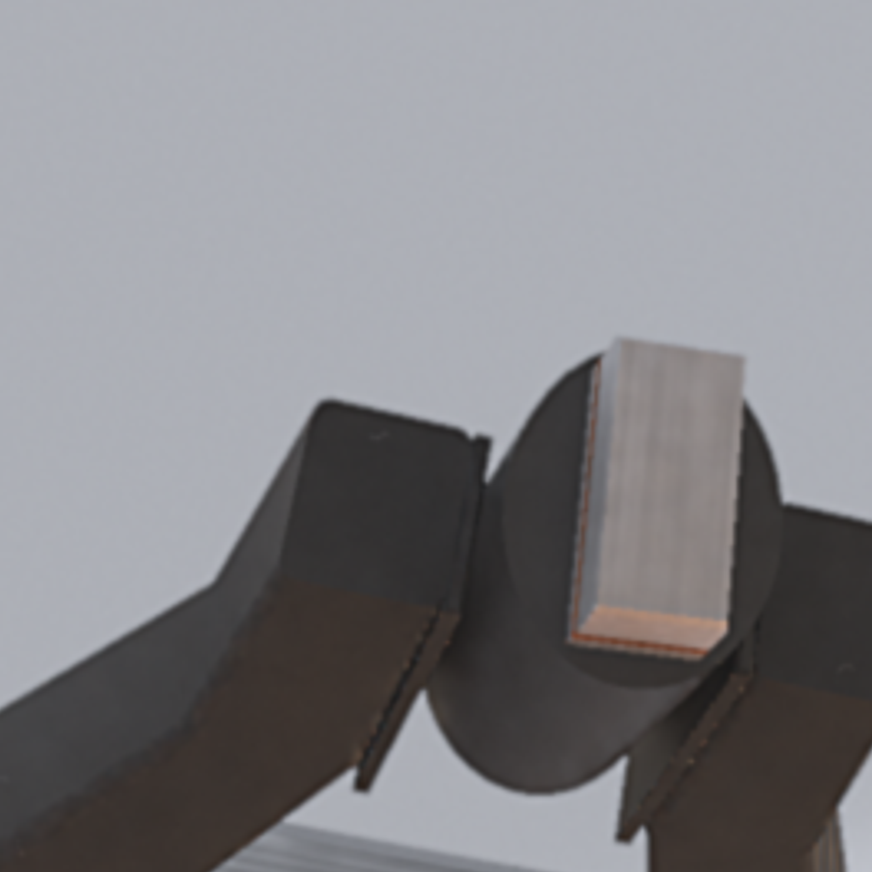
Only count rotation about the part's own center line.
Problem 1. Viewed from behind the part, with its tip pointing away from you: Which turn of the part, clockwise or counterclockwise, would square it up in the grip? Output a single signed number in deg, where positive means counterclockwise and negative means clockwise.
5
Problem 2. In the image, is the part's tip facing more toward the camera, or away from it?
Toward
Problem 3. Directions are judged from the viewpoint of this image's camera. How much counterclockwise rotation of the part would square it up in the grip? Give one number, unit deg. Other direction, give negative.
-5
